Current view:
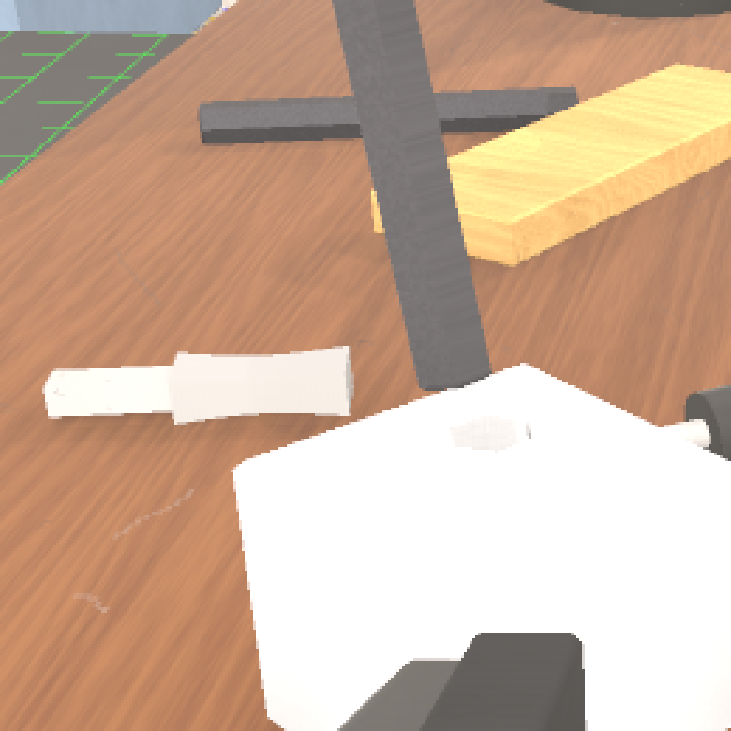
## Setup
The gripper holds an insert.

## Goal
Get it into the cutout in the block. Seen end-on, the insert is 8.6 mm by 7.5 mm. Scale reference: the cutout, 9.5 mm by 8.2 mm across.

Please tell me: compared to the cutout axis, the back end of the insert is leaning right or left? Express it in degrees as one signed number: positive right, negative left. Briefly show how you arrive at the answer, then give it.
Leading end at [455, 379]
30 mm back along its center line: [391, 87]
If it were straight, that would be at [432, 92]
The difference has a component of 41.2 px left
At about 10.56 px/mm, that's 41.2 / 10.56 = 3.9 mm
Its back end leans asin(3.9 / 30) = 7° that way, so its leading end points right
=> -7
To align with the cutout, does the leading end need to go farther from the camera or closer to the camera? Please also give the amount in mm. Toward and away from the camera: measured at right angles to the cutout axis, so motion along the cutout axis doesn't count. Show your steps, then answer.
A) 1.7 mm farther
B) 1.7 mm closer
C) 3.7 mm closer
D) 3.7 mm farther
Leading end at [455, 379], cutout at [491, 432]
Gap along the axis ≈ 7.0 mm
Pushed straight in, it lands at [460, 441]
Its miss has a component of 7.0 px closer to the camera
Scale that way ≈ 4.14 px/mm
Offset = 7.0 / 4.14 = 1.7 mm
=> A
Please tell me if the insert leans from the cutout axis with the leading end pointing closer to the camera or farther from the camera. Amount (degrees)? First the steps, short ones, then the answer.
If it were straight, the insert would be seen about 66° from end-on
It's seen about 74° from end-on
Its back end leans 74 - 66 = 8° farther from the camera, so its leading end points closer to the camera
=> closer, 8°
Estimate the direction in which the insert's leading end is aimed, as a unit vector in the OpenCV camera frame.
[0.14, 0.91, 0.38]
